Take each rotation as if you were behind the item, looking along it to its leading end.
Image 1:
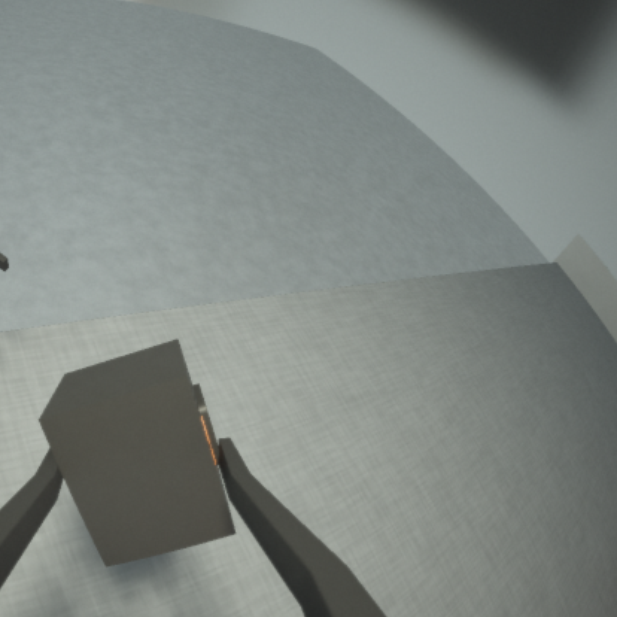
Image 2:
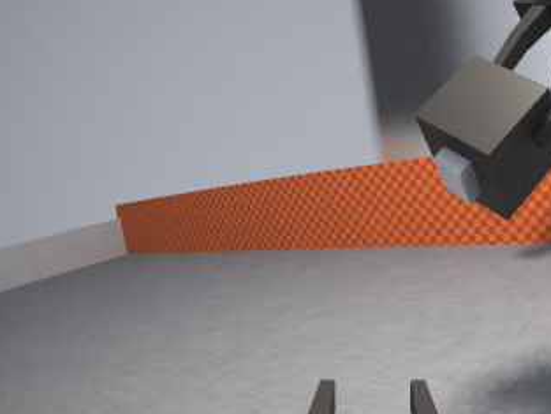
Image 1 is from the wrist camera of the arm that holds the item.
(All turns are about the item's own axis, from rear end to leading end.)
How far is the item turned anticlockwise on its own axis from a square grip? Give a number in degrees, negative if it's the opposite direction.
18
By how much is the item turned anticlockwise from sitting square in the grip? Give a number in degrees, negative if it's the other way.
18
